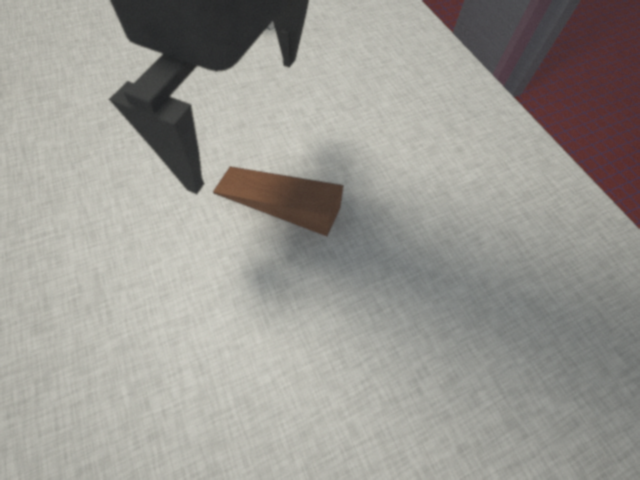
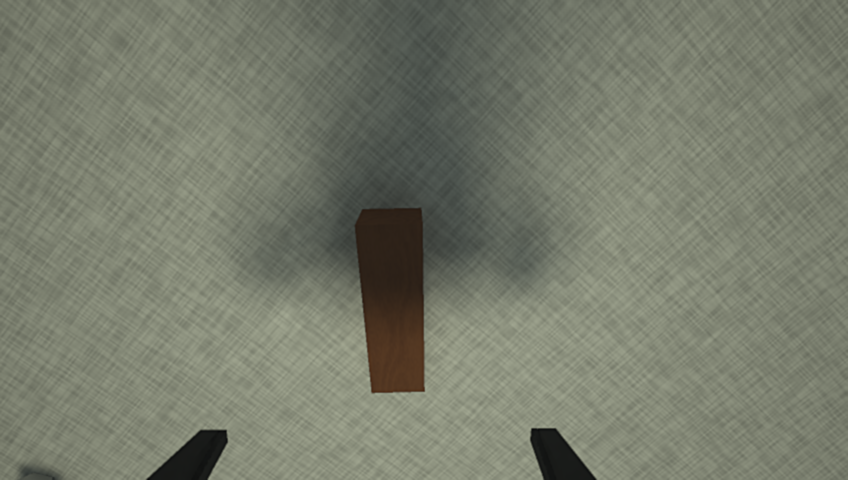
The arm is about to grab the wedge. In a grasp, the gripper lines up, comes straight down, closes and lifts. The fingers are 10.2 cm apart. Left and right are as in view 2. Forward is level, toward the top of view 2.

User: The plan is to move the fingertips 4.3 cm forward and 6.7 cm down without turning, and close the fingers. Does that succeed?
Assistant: Yes

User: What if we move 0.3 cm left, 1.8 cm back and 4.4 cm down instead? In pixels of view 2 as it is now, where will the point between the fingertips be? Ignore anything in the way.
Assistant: (381, 401)

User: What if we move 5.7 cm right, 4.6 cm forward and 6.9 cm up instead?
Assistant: (677, 471)

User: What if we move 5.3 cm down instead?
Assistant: (388, 354)

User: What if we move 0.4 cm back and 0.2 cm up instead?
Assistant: (379, 449)

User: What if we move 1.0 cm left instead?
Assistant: (350, 434)

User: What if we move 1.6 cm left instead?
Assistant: (333, 435)

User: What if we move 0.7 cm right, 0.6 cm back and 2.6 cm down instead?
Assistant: (402, 403)

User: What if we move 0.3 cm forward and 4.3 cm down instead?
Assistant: (386, 359)
